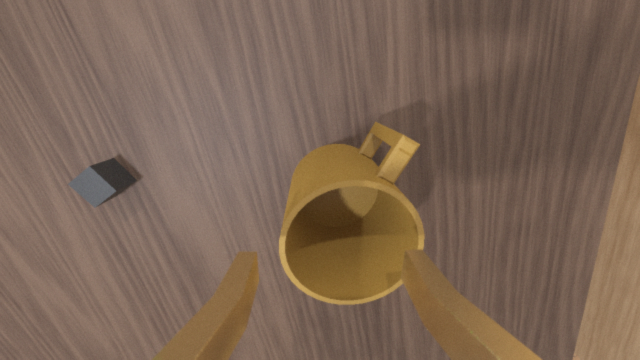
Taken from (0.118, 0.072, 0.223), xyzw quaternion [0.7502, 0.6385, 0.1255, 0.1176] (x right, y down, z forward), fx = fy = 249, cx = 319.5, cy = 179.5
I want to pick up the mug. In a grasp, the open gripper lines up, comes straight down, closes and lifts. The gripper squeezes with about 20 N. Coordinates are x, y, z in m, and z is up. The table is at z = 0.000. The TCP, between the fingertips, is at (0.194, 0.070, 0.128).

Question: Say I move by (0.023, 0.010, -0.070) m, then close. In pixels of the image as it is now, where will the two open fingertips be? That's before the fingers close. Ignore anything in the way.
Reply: (297, 227) and (385, 226)

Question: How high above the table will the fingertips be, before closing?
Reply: 0.059 m

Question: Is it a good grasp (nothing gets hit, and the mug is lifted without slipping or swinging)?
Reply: No.
